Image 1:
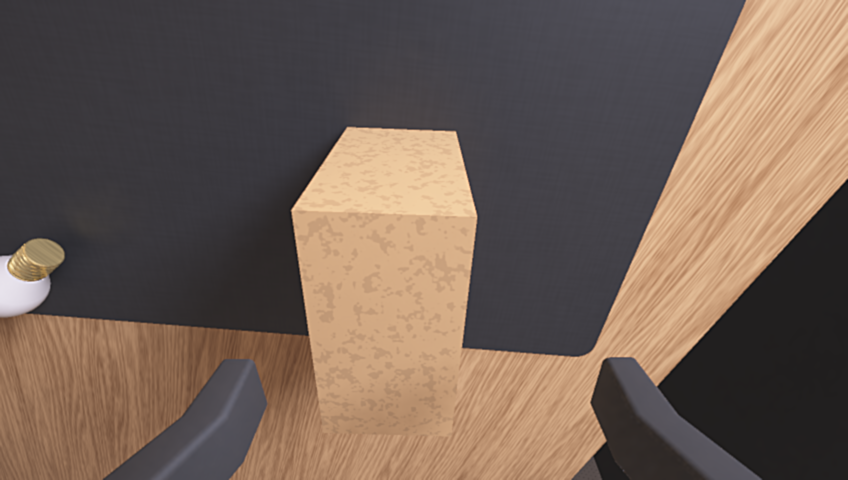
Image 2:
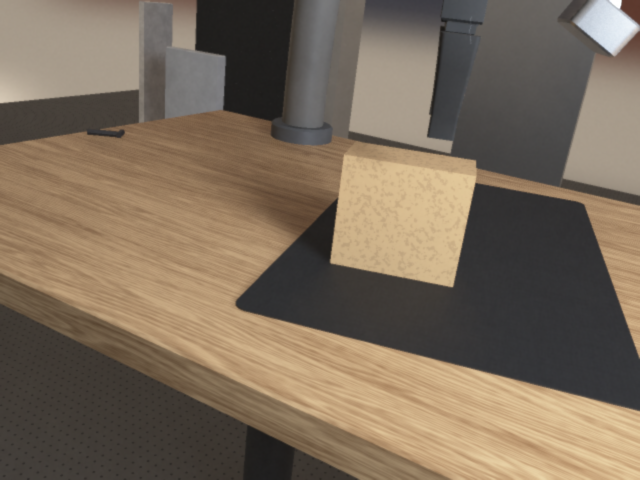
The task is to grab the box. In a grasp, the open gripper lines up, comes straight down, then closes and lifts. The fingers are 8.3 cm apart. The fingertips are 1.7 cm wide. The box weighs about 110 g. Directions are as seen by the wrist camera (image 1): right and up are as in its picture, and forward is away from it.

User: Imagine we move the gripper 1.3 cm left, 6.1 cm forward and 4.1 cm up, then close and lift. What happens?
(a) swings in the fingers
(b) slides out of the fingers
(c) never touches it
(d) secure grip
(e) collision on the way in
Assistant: d

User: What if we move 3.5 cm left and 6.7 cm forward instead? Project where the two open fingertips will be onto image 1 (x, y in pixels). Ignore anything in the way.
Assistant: (243, 325) and (441, 324)

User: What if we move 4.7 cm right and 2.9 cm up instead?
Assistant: (451, 266) and (787, 264)
